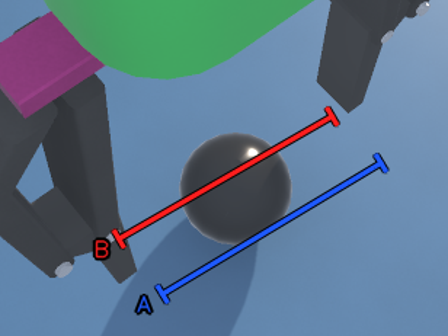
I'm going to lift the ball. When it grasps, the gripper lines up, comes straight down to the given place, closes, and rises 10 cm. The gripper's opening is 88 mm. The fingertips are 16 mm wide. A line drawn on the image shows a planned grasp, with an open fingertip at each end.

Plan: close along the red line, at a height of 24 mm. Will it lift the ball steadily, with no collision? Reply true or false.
true
